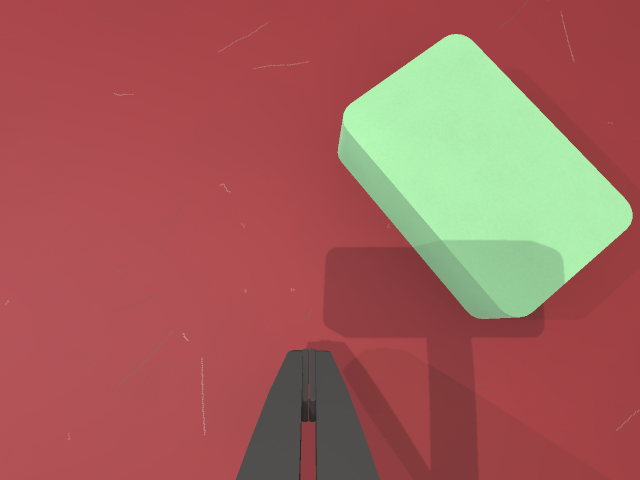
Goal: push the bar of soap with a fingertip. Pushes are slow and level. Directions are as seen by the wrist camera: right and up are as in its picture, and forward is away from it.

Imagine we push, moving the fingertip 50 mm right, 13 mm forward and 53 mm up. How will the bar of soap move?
It slides along with almost no turn.
